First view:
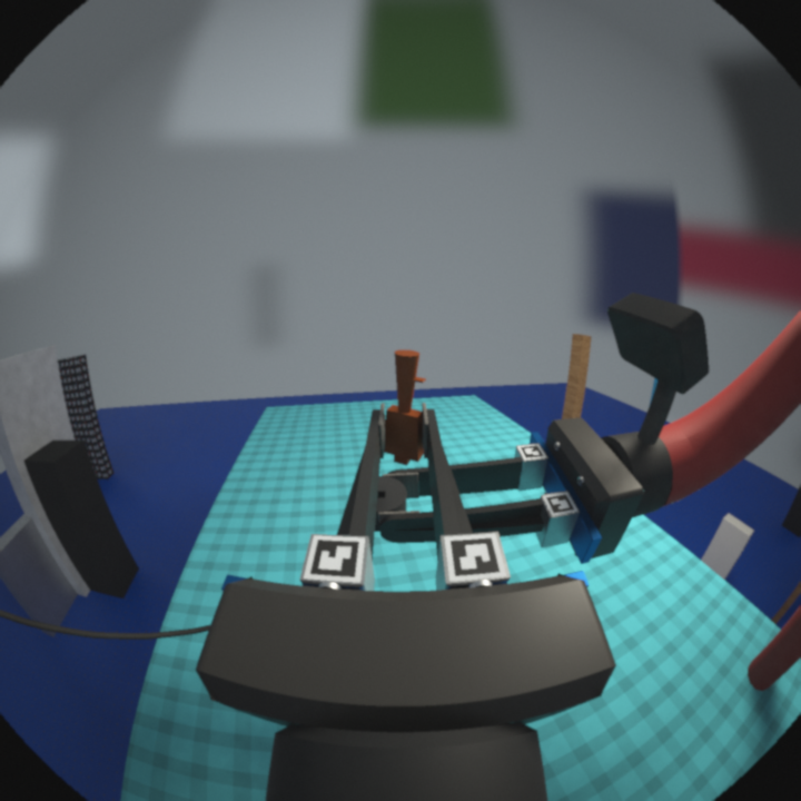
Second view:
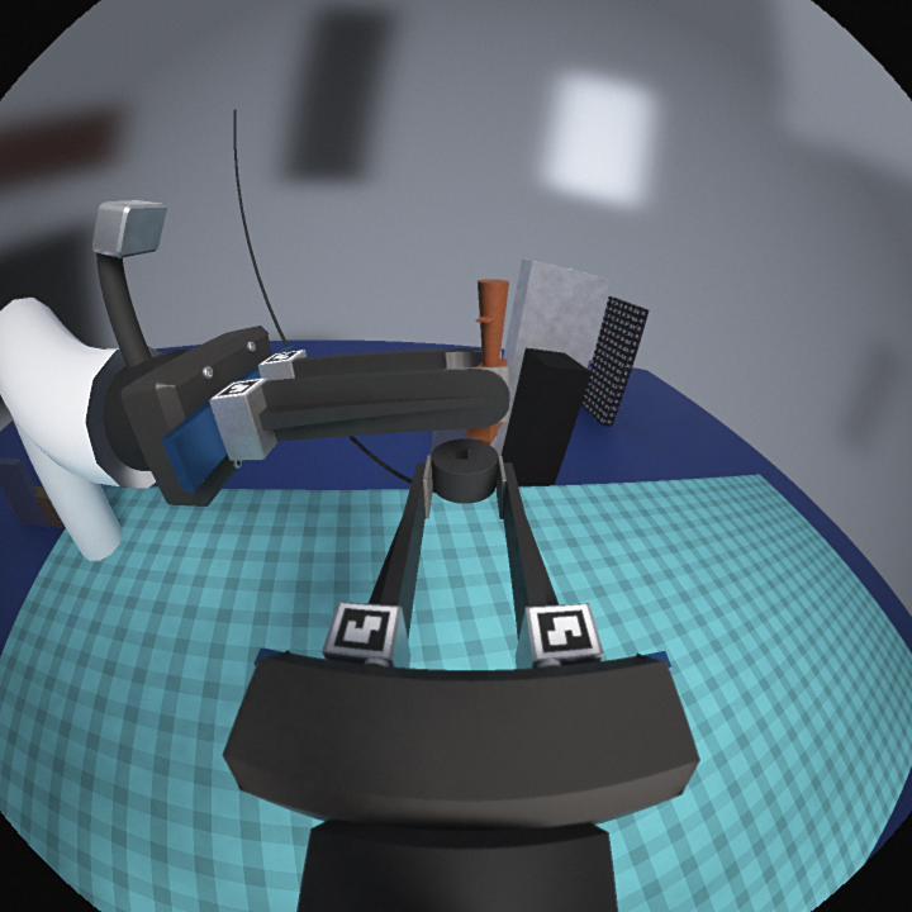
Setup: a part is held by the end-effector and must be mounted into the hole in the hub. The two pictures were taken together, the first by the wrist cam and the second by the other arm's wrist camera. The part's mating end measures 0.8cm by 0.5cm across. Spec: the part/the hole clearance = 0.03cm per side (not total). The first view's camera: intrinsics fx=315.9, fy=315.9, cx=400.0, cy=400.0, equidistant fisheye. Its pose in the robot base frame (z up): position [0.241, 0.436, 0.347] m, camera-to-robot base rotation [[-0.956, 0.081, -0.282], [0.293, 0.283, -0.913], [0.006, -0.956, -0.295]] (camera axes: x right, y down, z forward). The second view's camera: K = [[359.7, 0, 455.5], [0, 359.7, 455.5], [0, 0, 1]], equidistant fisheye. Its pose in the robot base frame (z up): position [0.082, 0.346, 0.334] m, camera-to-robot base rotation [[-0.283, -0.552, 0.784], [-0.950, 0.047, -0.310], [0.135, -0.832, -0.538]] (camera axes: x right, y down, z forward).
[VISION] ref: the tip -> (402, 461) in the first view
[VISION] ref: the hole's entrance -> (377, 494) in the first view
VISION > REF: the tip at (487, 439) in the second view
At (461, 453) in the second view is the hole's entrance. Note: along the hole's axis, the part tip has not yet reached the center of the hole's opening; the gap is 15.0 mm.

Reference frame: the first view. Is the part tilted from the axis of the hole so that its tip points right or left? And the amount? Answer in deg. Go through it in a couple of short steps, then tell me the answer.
Tip at (402, 461)
50 mm back along its center line: (406, 376)
If it were straight, that would be at (400, 376)
The difference has a component of 5.1 px right
At about 2.1 px/mm, that's 5.1 / 2.1 = 2.4 mm
Its tail end leans asin(2.4 / 50) = 3° that way, so its tip points left
So: left, 3°

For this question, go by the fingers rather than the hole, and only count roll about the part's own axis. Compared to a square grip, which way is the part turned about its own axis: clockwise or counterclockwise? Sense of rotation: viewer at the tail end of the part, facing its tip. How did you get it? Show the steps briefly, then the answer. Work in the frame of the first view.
Across its tip, its midline runs from (395, 459) to (408, 463)
Square in the fingers, that would run from (395, 461) to (409, 461)
So it's rolled about 24° clockwise
So: clockwise

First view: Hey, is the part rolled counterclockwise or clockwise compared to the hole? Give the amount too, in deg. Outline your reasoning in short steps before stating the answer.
Across its tip, its midline runs from (395, 459) to (408, 463)
Matched to the hole, that would run from (395, 461) to (409, 461)
So it's rolled about 24° clockwise
So: clockwise, 24°

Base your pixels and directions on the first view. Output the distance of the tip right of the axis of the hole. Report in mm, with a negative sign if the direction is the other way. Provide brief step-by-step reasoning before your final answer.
Tip at (402, 461), hole at (377, 494)
Gap along the axis ≈ 15.0 mm
Pushed straight in, it lands at (402, 482)
Its miss has a component of 25.5 px right
Scale that way ≈ 1.77 px/mm
Offset = 25.5 / 1.77 = 14.4 mm
So: 14.4

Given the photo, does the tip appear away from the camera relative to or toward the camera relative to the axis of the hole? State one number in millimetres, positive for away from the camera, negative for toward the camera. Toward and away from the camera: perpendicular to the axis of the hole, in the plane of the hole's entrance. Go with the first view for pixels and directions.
9.5

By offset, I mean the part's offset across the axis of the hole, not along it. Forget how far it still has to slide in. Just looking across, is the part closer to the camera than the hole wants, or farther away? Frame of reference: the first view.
farther away
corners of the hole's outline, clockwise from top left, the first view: (370, 491), (385, 491), (385, 498), (369, 497)
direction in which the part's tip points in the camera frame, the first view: [-0.03, 0.90, 0.42]
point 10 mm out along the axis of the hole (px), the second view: (461, 434)
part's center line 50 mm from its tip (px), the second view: (492, 314)
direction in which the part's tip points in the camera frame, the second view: [0.00, 0.83, 0.56]
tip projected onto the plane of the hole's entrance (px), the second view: (486, 470)
